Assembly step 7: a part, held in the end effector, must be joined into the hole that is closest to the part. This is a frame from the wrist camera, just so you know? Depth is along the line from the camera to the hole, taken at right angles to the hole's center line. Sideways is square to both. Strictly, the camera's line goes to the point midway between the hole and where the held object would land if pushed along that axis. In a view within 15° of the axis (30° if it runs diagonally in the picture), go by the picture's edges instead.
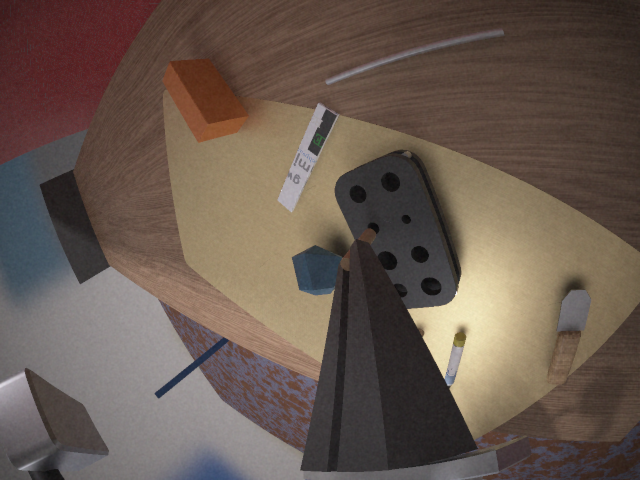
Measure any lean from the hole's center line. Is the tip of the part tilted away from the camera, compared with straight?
Yes
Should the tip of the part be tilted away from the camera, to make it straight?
No
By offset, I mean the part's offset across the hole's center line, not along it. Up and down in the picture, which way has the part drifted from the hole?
Down
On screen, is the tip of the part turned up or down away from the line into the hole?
up
